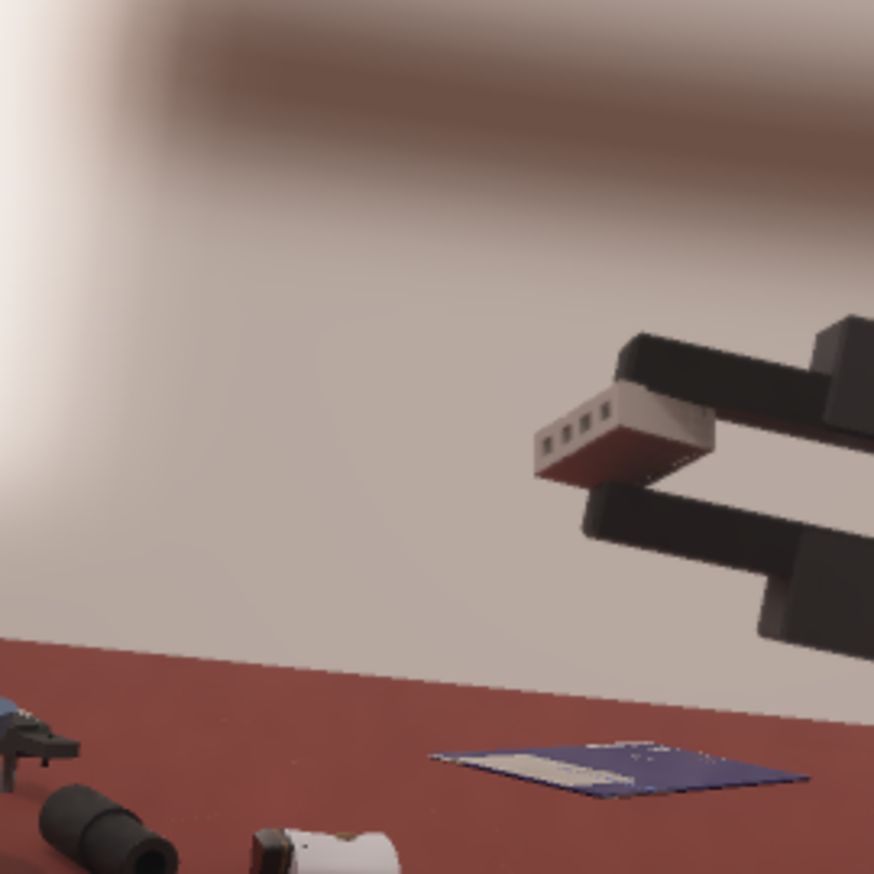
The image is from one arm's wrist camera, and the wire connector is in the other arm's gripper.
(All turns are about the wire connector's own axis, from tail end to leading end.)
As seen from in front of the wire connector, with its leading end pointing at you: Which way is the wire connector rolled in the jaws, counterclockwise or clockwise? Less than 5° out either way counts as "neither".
Counterclockwise
